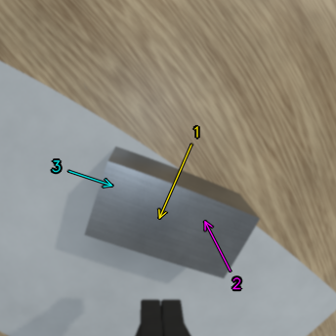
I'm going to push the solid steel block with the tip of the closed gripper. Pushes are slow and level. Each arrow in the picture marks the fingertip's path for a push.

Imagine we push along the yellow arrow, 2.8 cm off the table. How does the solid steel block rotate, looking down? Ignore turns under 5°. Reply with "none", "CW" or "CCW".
CCW
